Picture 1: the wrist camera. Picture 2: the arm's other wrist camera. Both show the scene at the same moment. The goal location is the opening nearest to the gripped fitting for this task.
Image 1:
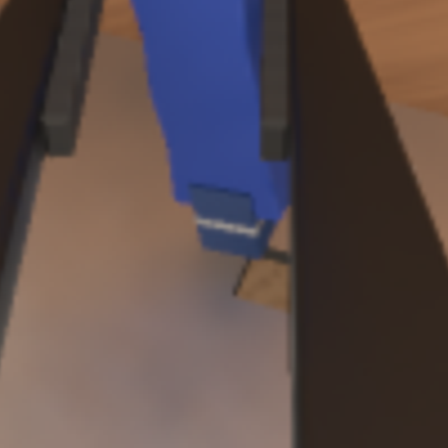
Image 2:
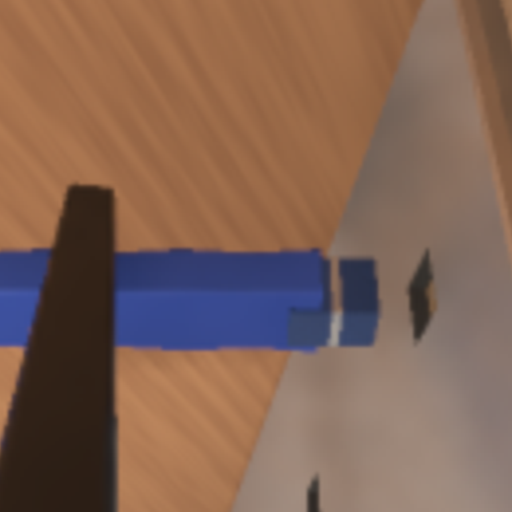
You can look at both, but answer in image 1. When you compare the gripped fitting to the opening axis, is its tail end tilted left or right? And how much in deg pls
9° left
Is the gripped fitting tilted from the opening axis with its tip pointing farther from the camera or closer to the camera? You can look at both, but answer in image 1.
Closer
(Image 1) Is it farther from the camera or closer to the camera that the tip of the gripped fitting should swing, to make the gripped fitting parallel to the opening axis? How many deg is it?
4° farther
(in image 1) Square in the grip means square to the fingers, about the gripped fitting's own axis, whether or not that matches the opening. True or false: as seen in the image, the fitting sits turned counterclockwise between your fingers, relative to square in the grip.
False
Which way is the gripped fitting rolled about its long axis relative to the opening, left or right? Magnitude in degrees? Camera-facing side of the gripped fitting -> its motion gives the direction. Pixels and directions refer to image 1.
2° left
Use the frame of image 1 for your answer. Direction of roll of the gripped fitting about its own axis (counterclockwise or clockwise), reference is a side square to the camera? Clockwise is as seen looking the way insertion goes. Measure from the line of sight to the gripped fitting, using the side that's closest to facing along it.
Clockwise
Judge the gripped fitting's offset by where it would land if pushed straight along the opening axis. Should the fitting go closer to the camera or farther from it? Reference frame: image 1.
Closer
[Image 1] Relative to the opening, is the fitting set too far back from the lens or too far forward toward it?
Too far back from the lens, 3 mm.
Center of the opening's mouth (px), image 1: (275, 278)
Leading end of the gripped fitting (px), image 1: (243, 231)
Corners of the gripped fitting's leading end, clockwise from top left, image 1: (226, 203), (283, 214), (261, 261), (202, 249)
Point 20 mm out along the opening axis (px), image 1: (280, 133)
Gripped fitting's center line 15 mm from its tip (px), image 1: (221, 117)
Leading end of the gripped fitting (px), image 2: (374, 302)
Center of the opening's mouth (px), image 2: (421, 297)
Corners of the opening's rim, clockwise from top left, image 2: (427, 246), (437, 307), (415, 347), (407, 287)
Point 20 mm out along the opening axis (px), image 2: (211, 278)
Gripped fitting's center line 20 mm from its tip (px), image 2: (171, 301)
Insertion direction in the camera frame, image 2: [0.99, 0.09, 0.05]
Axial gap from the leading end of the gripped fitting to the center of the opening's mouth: 0.003 m
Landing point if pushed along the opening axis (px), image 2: (407, 305)
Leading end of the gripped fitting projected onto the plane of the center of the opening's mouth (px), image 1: (243, 253)
